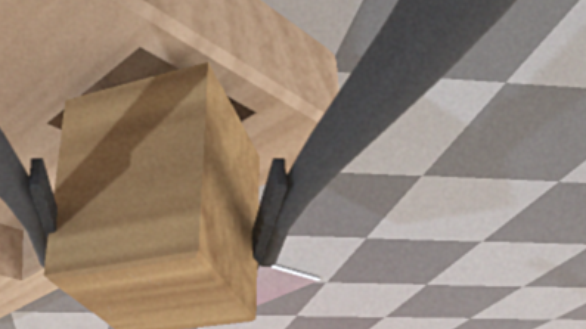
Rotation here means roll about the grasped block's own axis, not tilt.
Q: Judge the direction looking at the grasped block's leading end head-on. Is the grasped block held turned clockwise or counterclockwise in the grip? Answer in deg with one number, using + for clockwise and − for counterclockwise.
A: +25.4
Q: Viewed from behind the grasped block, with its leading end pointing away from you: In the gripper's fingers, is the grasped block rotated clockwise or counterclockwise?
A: Counterclockwise
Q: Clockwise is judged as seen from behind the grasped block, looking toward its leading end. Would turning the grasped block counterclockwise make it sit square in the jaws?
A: No
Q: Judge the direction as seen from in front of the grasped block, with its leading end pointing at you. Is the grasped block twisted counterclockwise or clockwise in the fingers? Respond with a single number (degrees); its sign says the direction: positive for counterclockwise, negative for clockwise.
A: -25.4
